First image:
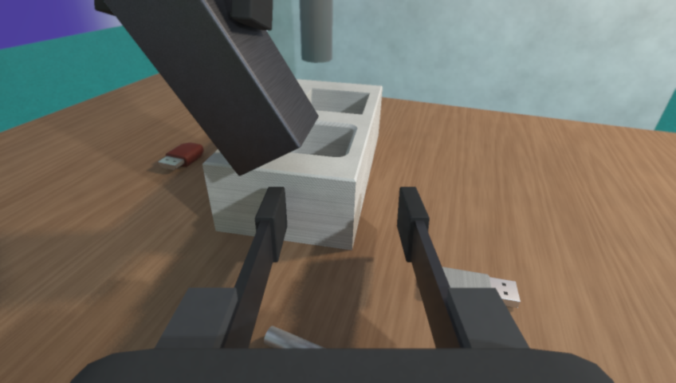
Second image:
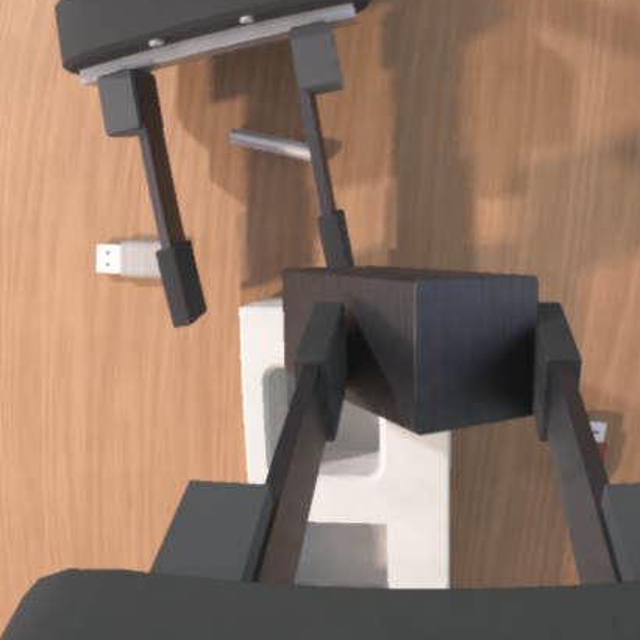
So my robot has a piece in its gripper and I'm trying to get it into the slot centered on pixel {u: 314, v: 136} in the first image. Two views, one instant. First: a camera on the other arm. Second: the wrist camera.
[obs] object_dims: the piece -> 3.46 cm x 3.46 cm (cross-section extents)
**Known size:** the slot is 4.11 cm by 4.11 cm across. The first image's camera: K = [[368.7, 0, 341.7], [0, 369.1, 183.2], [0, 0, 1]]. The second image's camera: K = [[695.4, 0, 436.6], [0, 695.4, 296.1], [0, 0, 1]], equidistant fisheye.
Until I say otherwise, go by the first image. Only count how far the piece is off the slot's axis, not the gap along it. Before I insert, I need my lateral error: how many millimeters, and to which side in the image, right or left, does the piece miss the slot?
17 mm, left

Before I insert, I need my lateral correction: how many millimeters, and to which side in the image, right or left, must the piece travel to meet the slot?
17 mm, right

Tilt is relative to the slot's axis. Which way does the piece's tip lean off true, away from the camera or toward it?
Toward

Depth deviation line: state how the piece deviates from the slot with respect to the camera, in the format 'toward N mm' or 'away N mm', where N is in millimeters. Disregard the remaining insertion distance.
toward 37 mm

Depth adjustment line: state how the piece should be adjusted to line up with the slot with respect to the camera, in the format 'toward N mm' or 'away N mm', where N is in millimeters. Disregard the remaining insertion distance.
away 37 mm

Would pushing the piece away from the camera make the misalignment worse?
No

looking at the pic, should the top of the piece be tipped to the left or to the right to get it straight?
right

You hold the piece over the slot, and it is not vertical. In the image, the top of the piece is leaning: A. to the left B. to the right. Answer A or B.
A

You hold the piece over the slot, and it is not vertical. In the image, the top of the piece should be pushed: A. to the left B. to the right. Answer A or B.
B
